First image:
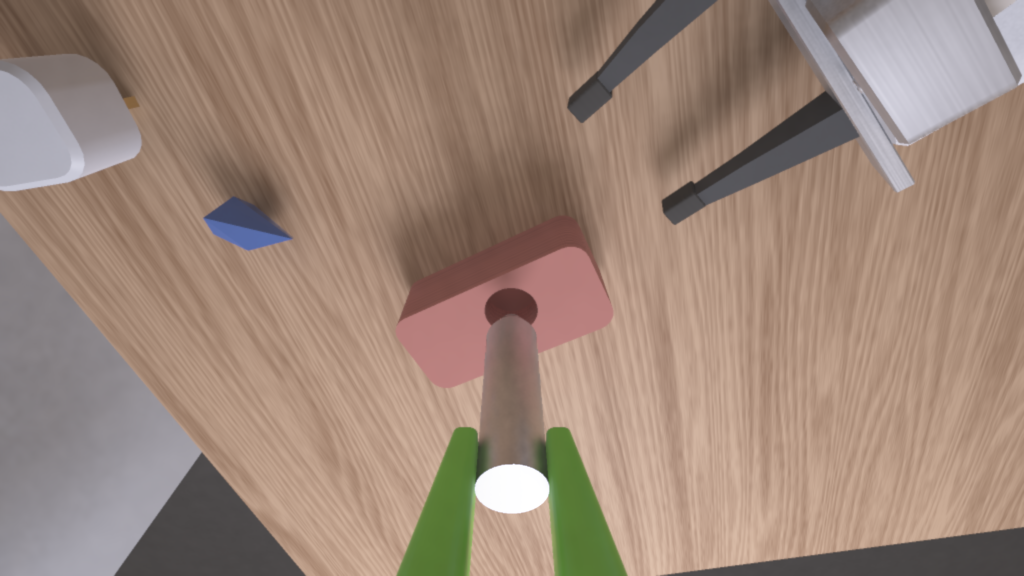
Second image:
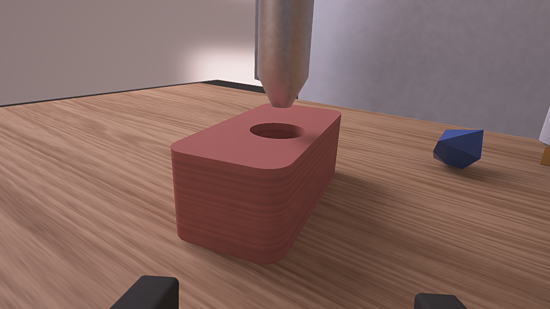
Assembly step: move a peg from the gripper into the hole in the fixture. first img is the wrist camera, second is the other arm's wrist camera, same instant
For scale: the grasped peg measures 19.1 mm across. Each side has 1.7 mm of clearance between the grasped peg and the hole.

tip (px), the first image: [511, 321]
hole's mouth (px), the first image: [511, 311]
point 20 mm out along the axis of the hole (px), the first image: [511, 339]
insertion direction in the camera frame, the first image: [0.00, -0.50, 0.86]
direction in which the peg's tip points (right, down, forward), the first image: [0.00, -0.50, 0.87]
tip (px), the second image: [281, 105]
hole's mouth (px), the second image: [277, 130]
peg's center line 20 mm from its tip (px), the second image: [283, 51]
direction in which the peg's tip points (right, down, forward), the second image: [-0.04, 0.93, 0.35]
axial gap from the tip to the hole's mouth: 10.2 mm
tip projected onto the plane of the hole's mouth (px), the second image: [280, 131]
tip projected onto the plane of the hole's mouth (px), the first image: [511, 307]
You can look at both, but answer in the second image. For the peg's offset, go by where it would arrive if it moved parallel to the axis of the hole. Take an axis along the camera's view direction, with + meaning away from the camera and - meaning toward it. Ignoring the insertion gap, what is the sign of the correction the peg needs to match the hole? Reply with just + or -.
+
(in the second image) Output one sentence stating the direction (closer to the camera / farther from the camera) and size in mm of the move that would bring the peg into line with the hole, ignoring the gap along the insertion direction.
Move it 1.3 mm farther from the camera.
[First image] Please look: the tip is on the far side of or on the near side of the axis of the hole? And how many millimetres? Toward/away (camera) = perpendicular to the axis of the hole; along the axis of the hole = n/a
1.6 mm to the near side
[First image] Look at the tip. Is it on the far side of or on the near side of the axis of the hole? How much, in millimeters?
1.6 mm to the near side
